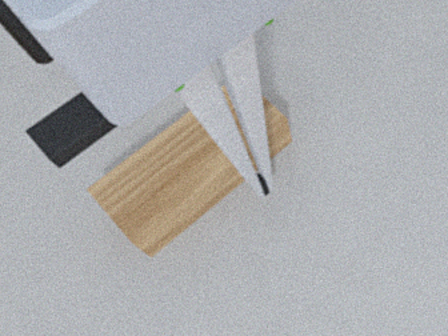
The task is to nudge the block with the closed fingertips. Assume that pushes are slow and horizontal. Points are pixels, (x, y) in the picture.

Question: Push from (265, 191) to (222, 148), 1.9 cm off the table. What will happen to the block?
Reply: It slides, and turns counterclockwise by about 15° (seen from above).
